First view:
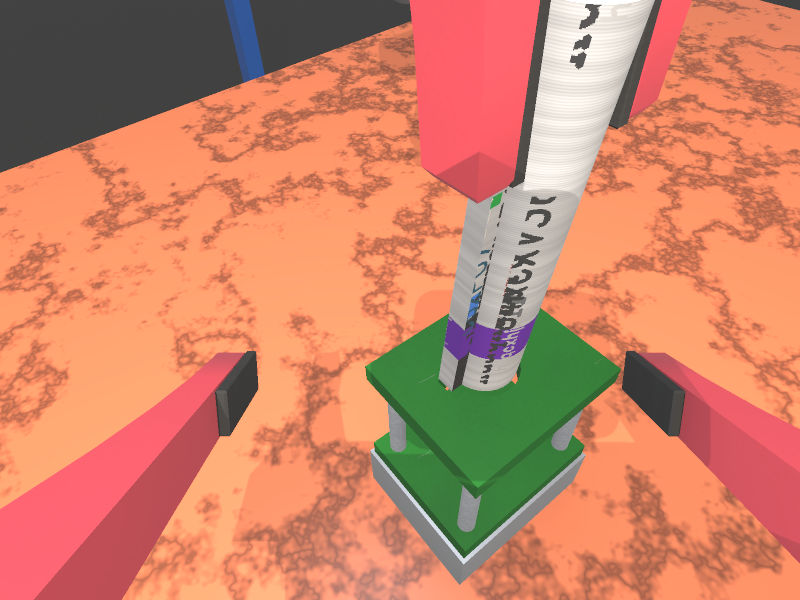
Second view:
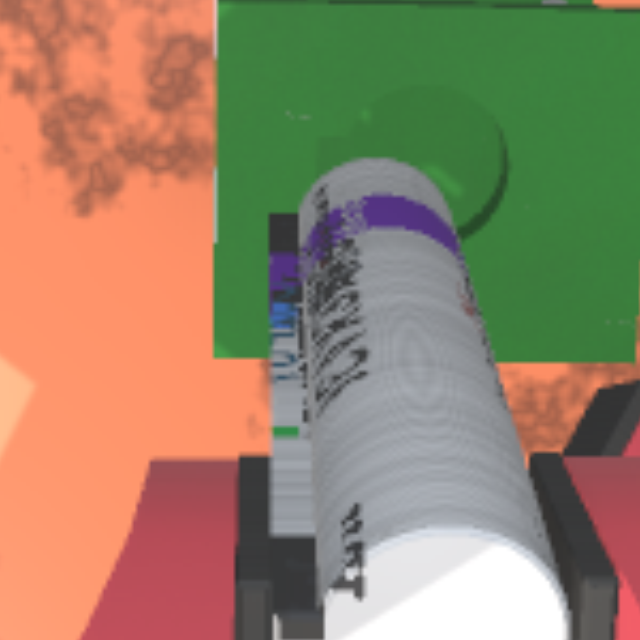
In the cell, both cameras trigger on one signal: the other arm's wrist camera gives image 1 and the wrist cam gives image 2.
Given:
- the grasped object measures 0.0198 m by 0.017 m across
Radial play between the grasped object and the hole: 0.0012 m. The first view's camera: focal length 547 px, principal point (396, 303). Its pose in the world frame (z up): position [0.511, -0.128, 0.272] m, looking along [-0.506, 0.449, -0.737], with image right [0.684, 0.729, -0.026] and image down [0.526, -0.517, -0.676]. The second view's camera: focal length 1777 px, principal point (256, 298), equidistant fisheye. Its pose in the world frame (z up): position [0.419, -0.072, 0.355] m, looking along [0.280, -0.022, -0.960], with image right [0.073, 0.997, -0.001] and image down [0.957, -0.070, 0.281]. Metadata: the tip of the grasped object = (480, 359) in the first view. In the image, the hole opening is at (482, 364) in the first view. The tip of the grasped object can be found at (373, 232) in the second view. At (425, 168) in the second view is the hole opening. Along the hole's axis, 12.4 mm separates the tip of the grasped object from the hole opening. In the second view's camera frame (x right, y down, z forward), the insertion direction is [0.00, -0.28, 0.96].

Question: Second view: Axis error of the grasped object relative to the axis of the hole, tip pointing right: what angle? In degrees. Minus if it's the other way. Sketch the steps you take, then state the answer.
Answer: Tip at (373, 232)
50 mm back along its center line: (407, 430)
If it were straight, that would be at (411, 383)
The difference has a component of 2.2 px left
At about 12.2 px/mm, that's 2.2 / 12.2 = 0.2 mm
Its tail end leans asin(0.2 / 50) = 0° that way
Answer: 0

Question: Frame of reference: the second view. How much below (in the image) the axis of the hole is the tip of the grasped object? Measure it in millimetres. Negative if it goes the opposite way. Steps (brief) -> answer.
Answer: Tip at (373, 232), hole at (425, 168)
Gap along the axis ≈ 12.4 mm
Pushed straight in, it lands at (366, 205)
Its miss has a component of 37.7 px down in the image
Scale that way ≈ 8.51 px/mm
Offset = 37.7 / 8.51 = 4.4 mm
Answer: 4.4

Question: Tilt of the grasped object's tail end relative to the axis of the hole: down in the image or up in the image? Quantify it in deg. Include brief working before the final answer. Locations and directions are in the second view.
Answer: Tip at (373, 232)
50 mm back along its center line: (407, 430)
If it were straight, that would be at (411, 383)
The difference has a component of 48.4 px down in the image
At about 11.53 px/mm, that's 48.4 / 11.53 = 4.2 mm
Its tail end leans asin(4.2 / 50) = 5° that way, so its tip points up in the image
Answer: Down, 5°

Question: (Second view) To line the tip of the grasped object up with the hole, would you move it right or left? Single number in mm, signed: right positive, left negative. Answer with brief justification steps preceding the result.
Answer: Tip at (373, 232), hole at (425, 168)
Gap along the axis ≈ 12.4 mm
Pushed straight in, it lands at (366, 205)
Its miss has a component of 57.7 px left
Scale that way ≈ 8.69 px/mm
Offset = 57.7 / 8.69 = 6.6 mm
Answer: 6.6

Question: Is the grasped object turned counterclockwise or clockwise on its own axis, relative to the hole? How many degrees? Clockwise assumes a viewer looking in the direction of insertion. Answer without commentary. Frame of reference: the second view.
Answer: Counterclockwise, 1°

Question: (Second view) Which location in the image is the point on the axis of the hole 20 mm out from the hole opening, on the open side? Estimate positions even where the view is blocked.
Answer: (442, 208)

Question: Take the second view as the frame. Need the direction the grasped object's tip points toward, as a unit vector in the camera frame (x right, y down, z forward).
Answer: [0.00, -0.36, 0.93]

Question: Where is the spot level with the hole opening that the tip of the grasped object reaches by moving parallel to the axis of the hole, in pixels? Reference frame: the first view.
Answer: (476, 389)
